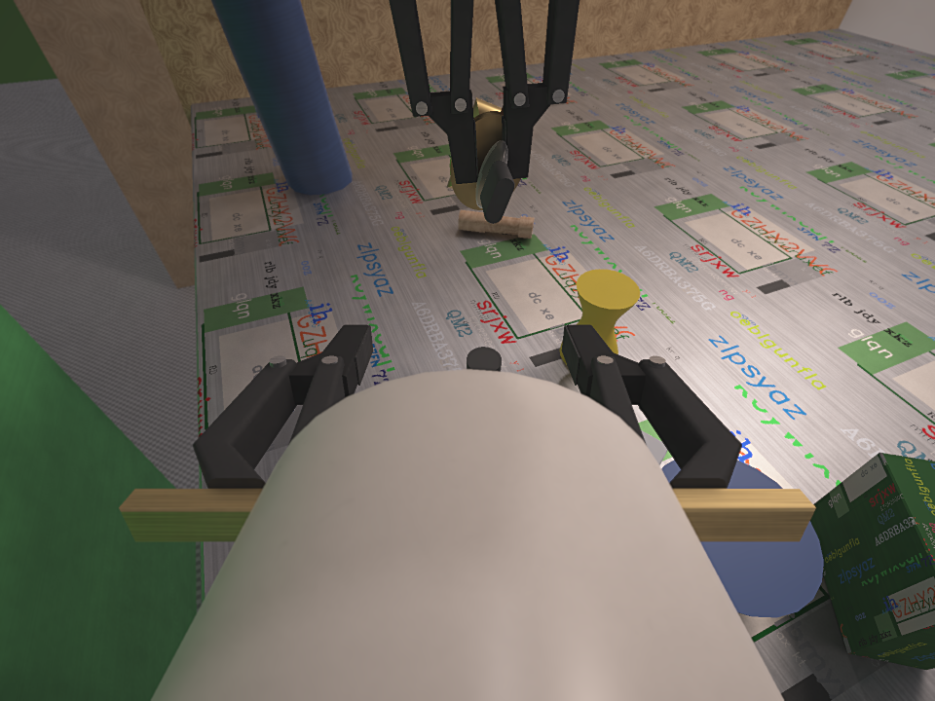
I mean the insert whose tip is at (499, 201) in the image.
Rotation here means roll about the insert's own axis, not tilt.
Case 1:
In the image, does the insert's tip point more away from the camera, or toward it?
Toward
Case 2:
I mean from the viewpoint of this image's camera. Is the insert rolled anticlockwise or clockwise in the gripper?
Clockwise
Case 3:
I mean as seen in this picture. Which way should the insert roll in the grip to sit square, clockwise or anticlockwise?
Anticlockwise
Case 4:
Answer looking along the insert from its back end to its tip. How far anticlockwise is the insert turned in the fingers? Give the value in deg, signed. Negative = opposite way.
24
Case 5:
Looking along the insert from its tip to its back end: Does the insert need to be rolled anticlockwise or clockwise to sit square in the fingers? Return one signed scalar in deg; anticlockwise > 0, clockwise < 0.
24
